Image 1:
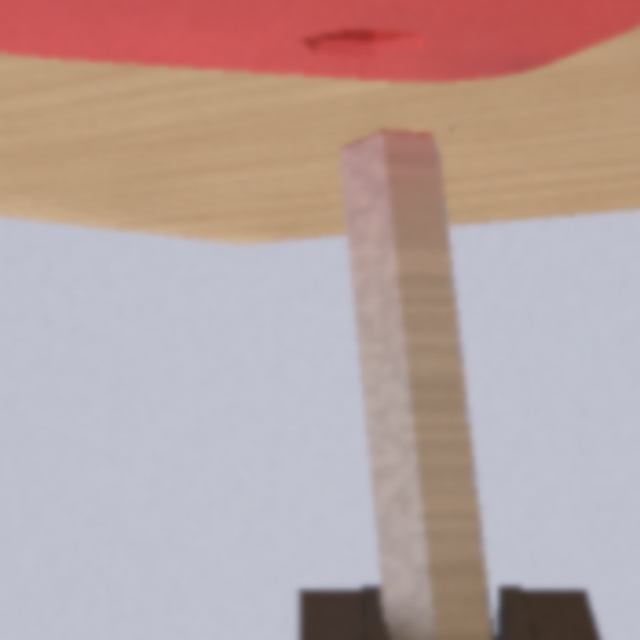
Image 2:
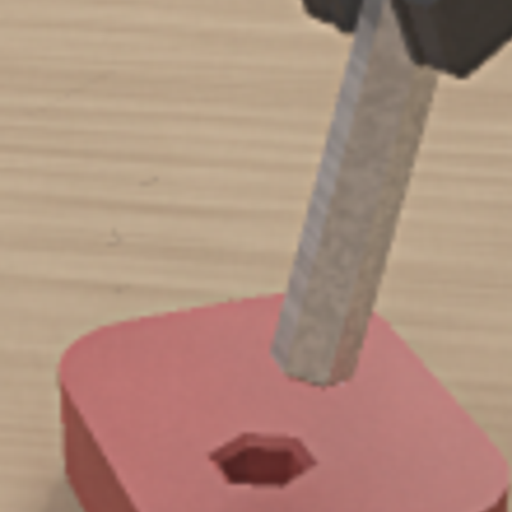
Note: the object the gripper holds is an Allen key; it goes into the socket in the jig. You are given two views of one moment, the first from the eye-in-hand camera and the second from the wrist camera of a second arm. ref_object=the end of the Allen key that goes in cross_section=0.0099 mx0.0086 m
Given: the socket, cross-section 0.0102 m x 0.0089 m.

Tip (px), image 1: (389, 148)
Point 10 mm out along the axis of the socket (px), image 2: (260, 383)
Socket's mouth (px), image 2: (262, 459)
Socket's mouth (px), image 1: (365, 43)
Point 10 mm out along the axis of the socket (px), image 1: (365, 153)
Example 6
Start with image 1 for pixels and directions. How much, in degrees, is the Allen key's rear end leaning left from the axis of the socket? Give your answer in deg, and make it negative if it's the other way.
-6
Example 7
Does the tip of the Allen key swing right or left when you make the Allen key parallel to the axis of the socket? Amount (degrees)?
Right, 6 degrees
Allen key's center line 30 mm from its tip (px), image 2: (378, 123)
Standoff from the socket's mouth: 10 mm
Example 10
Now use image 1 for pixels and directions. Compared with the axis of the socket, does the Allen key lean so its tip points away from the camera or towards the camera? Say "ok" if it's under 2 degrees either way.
Away
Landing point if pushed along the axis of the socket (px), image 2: (310, 450)
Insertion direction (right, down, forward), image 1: [0.00, -1.00, -0.01]
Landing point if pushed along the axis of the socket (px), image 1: (389, 30)
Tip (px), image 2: (310, 371)
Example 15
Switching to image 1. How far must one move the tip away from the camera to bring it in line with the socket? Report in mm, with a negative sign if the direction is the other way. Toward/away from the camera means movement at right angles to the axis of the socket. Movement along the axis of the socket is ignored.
5
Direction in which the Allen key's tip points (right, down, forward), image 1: [-0.09, -0.97, 0.24]
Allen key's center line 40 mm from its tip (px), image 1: (436, 594)
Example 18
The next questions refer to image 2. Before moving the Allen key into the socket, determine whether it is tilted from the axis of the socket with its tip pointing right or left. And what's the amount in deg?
Left, 15 degrees
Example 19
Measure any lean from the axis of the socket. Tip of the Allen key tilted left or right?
Left
